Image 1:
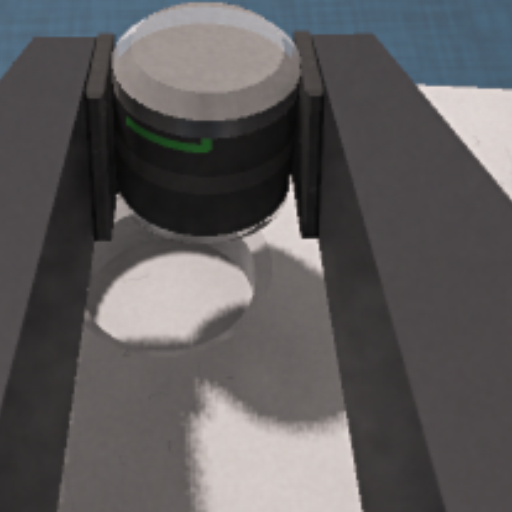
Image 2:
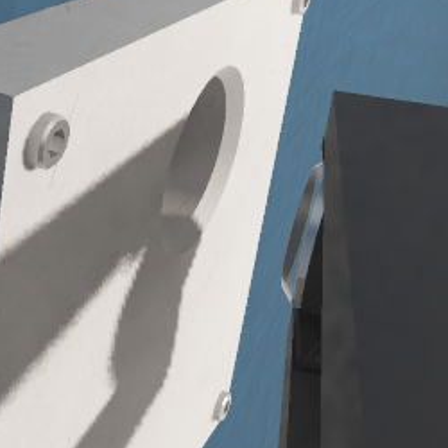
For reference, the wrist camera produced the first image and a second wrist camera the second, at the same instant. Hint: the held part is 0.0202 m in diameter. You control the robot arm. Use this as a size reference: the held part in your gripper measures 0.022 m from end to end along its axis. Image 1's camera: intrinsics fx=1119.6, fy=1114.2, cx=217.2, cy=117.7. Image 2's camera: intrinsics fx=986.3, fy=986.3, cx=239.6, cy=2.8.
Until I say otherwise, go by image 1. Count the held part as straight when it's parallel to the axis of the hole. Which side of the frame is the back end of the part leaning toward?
Right
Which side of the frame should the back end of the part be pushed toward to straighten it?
Left
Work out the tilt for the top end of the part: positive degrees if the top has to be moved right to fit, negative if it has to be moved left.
-2°
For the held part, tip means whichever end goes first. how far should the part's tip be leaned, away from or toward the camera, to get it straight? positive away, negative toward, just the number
+6°
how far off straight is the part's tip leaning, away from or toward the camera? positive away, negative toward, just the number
-6°
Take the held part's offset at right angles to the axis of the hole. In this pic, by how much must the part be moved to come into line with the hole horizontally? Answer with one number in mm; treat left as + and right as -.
+5 mm
